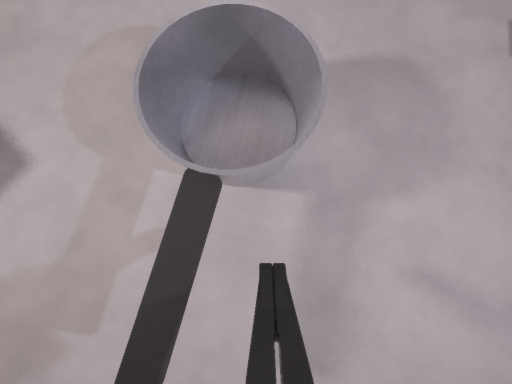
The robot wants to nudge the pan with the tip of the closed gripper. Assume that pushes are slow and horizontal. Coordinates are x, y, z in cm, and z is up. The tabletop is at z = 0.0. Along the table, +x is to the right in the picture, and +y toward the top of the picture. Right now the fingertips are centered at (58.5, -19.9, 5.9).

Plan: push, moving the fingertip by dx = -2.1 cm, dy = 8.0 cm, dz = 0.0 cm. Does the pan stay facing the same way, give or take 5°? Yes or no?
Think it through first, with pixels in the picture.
The push goes from (272, 267) to (237, 136).
In the picture, it goes mostly up.
The center of mass is at (232, 122). Projected to the push's height, it's at (227, 98).
The push's line passes through the center of mass.
Pushing up, through the center of mass, slides it with almost no turn.
Answer: Yes
